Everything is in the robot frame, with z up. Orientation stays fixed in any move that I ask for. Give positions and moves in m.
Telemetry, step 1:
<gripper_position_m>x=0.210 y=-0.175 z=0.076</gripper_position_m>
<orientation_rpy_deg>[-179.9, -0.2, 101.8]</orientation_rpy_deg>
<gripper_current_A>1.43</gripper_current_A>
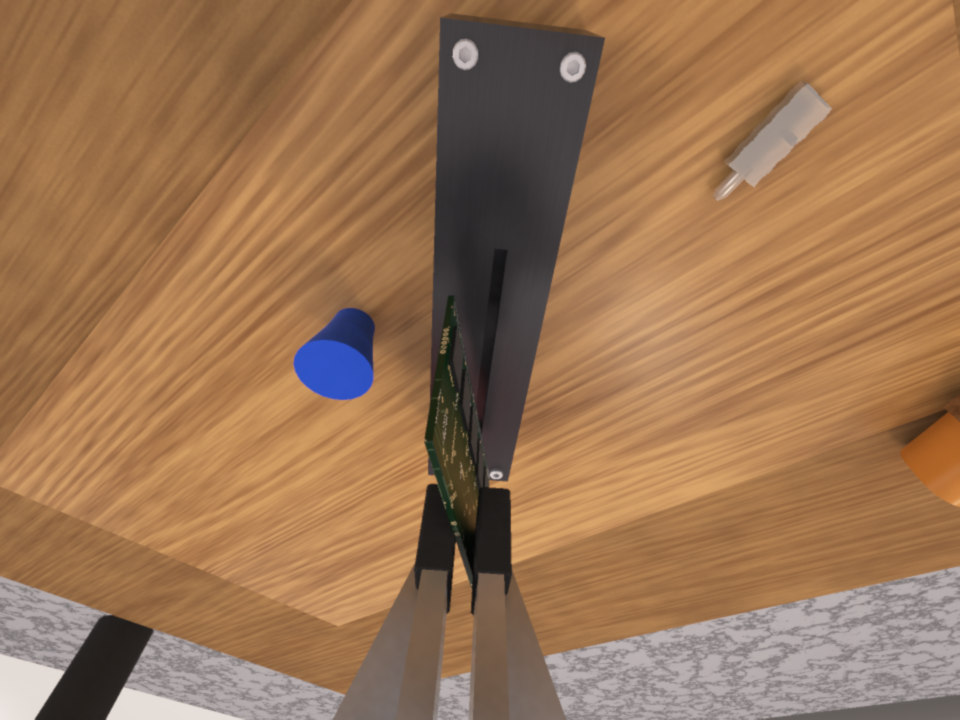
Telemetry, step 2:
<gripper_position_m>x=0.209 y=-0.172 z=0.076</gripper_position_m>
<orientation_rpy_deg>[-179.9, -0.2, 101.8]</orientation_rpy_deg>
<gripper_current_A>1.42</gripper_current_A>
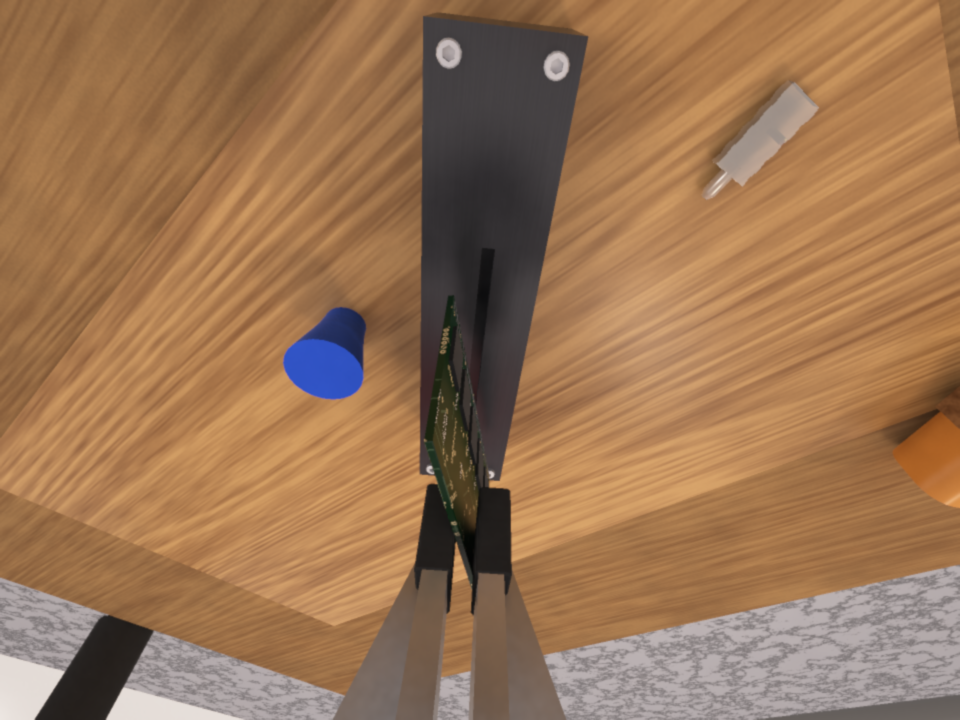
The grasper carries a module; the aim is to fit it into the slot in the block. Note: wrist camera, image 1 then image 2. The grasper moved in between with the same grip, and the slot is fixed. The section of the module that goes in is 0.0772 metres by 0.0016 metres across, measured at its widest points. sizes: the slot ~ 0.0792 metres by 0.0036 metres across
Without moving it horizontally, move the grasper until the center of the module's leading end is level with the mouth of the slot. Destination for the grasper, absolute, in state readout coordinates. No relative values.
x=0.209 y=-0.172 z=0.065

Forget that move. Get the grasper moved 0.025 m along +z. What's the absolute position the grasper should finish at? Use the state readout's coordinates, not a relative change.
x=0.209 y=-0.172 z=0.101

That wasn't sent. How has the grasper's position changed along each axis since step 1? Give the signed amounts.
x=-0.001 y=0.003 z=0.000

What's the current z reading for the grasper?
0.076

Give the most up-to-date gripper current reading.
1.42 A
